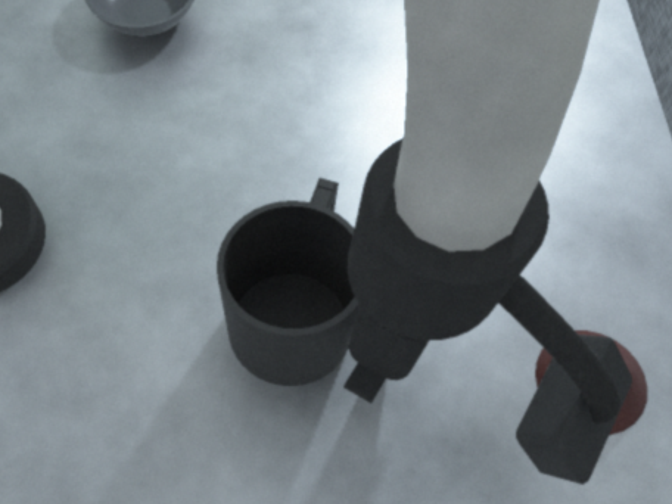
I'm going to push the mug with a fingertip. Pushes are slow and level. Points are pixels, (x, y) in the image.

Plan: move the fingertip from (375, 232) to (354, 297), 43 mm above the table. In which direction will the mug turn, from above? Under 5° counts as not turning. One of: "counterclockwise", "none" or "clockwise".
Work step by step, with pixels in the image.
In the image, it goes mostly down.
The center of mass is at (294, 295). Projected to the push's height, it's at (294, 288).
The push's line passes right of the center of mass.
Pushing down, right of the center of mass, turns it clockwise.
Answer: clockwise
